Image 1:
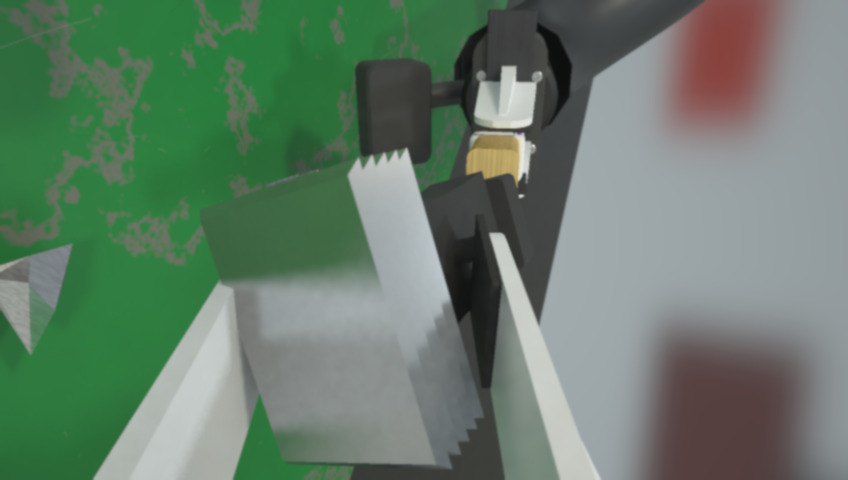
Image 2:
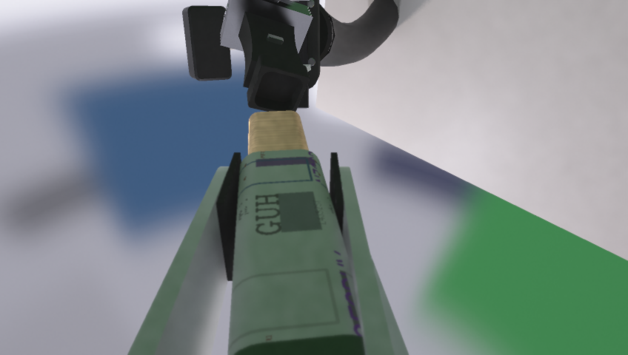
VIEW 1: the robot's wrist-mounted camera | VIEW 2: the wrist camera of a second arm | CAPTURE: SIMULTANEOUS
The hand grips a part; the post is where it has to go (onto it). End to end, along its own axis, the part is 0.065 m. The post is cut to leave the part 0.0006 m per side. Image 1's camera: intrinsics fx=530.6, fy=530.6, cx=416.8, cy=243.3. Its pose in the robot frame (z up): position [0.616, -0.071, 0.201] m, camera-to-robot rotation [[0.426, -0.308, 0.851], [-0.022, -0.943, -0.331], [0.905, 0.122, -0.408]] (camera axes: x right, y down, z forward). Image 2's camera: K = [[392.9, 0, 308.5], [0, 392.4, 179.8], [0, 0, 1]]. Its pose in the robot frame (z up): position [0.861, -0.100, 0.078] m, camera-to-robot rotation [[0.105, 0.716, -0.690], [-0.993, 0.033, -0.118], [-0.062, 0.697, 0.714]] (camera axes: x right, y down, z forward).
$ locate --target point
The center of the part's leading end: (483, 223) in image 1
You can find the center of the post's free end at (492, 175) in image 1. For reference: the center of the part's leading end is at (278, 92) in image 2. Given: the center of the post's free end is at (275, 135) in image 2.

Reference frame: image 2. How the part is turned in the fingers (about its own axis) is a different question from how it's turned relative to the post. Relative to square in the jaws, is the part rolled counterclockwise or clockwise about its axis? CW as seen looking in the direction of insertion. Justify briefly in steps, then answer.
Across its leading end, its midline runs from (254, 87) to (302, 98)
Square in the fingers, that would run from (253, 94) to (303, 91)
So it's rolled about 18° counterclockwise
Answer: counterclockwise
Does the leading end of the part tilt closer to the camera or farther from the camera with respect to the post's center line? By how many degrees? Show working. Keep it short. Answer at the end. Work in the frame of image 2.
Leading end at (278, 92)
50 mm back along its center line: (266, 33)
If it were straight, that would be at (273, 60)
The difference has a component of 29.0 px closer to the camera
At about 2.11 px/mm, that's 29.0 / 2.11 = 13.7 mm
Its rear end leans asin(13.7 / 50) = 16° that way, so its leading end points farther from the camera
Answer: farther, 16°
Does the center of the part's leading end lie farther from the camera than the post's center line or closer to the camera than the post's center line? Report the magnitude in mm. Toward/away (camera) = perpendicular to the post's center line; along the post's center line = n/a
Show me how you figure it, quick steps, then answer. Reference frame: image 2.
Image 2: leading end at (278, 92), post at (275, 135)
Image 1: leading end at (483, 223), post at (492, 175)
Let g be the gap along the axis, d the offset away from image 2's camera, and s the offset to the right in image 2
s ≈ 3.0 mm
In image 2 it looks 16.3 mm out along the axis: 0.41 g - 0.91 d + 0.03 s = 16.3
In image 1 it looks 0.6 mm across the axis (right is positive): 1.0 d + 0.08 s = 0.6
Solving: g = 40.3 mm, d = 0.4 mm
Answer: farther, 0.4 mm
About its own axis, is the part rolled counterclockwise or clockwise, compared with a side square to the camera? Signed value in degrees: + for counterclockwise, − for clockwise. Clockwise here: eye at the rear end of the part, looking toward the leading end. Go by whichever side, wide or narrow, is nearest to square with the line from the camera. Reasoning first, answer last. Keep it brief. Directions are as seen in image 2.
Across its leading end, its midline runs from (254, 87) to (302, 98)
Square to the camera, that would run from (253, 97) to (303, 88)
So it's rolled about 28° counterclockwise
Answer: 28
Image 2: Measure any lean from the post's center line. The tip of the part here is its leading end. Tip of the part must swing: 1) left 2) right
1
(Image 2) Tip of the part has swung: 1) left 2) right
2
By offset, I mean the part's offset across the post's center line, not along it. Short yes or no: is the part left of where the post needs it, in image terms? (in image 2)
No
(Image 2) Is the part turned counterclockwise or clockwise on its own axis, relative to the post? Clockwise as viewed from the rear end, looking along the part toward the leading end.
counterclockwise
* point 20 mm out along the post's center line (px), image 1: (488, 190)
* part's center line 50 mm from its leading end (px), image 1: (373, 295)
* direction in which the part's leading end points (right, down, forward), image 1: [0.44, -0.25, 0.86]
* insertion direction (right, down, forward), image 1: [0.18, -0.33, 0.93]
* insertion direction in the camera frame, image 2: [0.12, 0.51, -0.85]
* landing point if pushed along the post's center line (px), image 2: (285, 134)
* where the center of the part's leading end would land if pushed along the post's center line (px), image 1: (491, 184)
